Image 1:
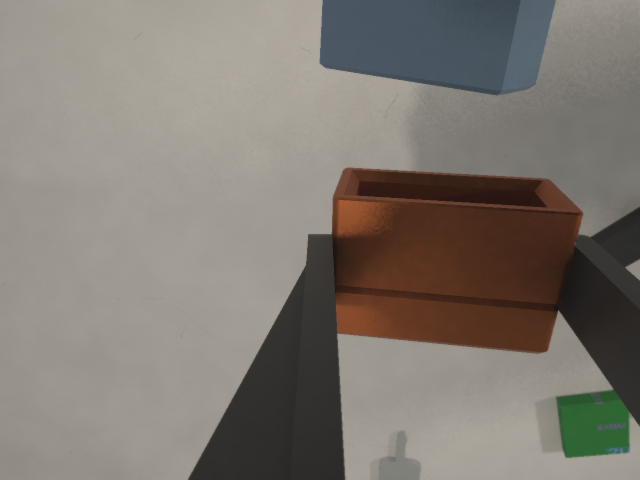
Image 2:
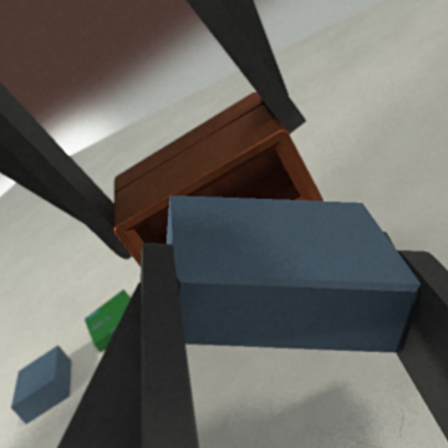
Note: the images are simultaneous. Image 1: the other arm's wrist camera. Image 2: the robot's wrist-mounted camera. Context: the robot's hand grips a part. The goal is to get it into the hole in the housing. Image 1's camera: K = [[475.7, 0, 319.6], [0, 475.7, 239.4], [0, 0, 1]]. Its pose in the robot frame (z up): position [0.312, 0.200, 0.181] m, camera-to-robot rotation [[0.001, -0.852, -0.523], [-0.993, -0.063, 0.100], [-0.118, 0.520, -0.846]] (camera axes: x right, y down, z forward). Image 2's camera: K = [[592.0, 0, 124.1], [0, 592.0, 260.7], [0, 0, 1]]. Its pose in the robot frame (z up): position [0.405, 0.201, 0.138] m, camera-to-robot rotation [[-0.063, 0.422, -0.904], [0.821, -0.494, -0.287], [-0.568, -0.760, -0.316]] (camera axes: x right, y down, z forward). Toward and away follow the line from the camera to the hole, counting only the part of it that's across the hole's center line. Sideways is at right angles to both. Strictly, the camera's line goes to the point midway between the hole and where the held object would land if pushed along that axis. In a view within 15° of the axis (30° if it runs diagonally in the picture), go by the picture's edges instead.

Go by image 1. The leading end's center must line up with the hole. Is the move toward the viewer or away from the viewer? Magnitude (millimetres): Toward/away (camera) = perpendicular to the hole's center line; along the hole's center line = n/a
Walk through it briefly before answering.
Image 1: leading end at (418, 78), hole at (449, 187)
Image 2: leading end at (260, 227), hole at (217, 217)
Let g be the gap along the axis, d the offset away from image 1's camera, and s the offset to the right in image 1
s ≈ -8.2 mm
In image 1 it looks 19.3 mm out along the axis: 0.96 g + 0.29 d + 0.01 s = 19.3
In image 2 it looks 4.8 mm out along the axis: 0.48 g + 0.87 d + 0.11 s = 4.8
Solving: g = 21.9 mm, d = -5.5 mm
So: 5.5 mm away

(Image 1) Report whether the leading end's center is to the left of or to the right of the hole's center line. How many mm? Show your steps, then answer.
Leading end at (418, 78), hole at (449, 187)
Gap along the axis ≈ 22.0 mm
Pushed straight in, it lands at (407, 191)
Its miss has a component of 40.5 px to the left
Scale that way ≈ 4.95 px/mm
Offset = 40.5 / 4.95 = 8.2 mm
So: 8.2 mm left

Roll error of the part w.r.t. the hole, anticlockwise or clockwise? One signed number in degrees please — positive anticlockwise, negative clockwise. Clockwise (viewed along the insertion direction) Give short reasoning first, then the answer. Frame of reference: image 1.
Across its leading end, its midline runs from (344, 66) to (513, 92)
Matched to the hole, that would run from (322, 71) to (519, 85)
So it's rolled about 34° clockwise
So: -34

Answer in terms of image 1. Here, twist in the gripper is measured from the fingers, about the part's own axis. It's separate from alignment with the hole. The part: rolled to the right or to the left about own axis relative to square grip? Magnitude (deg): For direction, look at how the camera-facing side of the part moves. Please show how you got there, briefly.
Across its leading end, its midline runs from (344, 66) to (513, 92)
Square in the fingers, that would run from (344, 66) to (513, 92)
So it's rolled about 0°
So: 0 degrees

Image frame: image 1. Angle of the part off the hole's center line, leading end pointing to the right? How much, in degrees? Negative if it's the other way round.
-2

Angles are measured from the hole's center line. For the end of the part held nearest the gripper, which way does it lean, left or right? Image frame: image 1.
right

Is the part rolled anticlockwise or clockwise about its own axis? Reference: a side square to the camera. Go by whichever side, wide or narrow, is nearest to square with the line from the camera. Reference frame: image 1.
Clockwise

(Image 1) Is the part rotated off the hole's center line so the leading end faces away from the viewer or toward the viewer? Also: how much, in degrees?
1 degree away

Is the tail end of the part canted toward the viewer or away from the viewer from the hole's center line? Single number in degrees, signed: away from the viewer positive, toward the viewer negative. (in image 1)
-1
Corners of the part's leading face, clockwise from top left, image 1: (325, 68), (362, 65), (527, 89), (497, 95)
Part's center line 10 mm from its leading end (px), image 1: (426, 18)
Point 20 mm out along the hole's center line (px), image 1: (462, 87)
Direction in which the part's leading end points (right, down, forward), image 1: [-0.05, 0.90, 0.44]
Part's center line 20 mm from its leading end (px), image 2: (278, 281)
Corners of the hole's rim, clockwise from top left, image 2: (134, 233), (277, 151), (303, 200), (165, 275)
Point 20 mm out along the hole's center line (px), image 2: (231, 259)
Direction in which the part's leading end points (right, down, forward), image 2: [0.04, -0.52, 0.86]
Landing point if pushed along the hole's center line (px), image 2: (240, 183)

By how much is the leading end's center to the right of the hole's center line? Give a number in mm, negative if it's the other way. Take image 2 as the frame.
7.8

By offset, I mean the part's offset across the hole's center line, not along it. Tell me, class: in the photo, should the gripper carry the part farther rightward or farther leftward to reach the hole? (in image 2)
It should carry it farther leftward.
